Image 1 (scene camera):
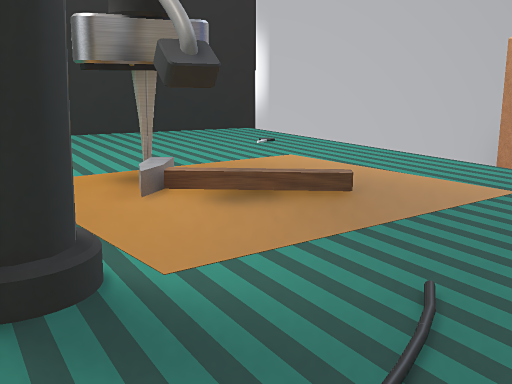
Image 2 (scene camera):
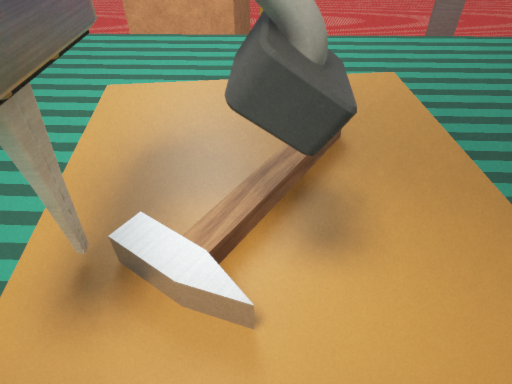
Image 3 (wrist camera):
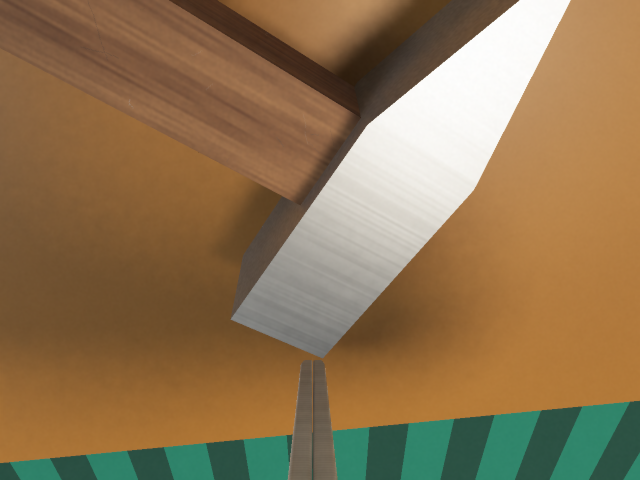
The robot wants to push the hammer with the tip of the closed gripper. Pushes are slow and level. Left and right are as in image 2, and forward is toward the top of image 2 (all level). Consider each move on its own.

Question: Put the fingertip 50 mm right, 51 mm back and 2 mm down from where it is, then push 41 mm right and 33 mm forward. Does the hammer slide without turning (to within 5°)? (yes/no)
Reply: no

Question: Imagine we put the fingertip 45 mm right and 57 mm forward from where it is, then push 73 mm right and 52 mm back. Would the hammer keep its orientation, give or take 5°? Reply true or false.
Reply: false

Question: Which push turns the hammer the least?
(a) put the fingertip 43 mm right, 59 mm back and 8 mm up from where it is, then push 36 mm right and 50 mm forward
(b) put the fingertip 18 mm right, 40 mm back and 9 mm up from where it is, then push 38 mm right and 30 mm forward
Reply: (b)

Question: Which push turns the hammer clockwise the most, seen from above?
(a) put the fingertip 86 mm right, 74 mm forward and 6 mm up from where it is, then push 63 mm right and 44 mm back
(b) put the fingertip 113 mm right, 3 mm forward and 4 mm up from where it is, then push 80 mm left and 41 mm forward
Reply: (a)

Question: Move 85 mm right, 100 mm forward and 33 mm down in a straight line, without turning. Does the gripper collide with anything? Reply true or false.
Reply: true

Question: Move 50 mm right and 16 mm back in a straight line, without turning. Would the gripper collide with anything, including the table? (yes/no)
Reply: yes

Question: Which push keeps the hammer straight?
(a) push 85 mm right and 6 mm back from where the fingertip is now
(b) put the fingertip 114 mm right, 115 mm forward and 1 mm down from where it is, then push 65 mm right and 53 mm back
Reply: (a)

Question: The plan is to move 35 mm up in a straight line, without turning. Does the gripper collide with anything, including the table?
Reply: No

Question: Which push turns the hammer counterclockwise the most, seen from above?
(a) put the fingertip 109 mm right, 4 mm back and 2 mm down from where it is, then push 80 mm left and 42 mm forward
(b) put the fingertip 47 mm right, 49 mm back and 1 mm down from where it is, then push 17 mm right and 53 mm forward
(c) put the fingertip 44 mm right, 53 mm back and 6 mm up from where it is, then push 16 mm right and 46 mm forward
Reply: (a)

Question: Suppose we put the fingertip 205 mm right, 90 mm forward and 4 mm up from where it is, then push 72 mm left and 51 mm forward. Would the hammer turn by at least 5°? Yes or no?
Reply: Yes

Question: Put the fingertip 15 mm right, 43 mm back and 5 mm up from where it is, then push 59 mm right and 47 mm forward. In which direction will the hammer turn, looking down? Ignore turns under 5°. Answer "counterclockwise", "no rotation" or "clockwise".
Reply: no rotation

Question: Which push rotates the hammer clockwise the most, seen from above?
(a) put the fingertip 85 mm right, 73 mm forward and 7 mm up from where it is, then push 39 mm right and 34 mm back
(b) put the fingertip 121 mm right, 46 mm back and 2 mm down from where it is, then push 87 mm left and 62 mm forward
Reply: (a)
